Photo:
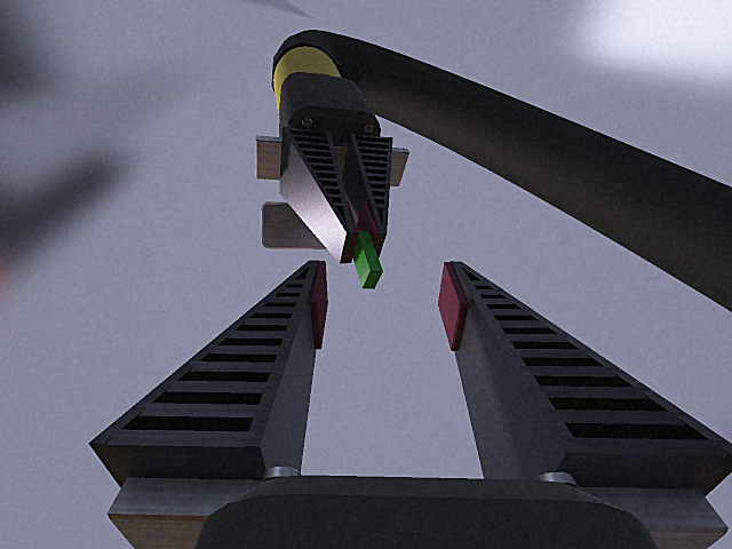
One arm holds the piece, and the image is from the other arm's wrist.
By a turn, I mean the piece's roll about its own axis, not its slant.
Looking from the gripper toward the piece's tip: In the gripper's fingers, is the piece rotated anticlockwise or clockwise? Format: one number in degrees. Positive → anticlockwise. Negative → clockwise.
7
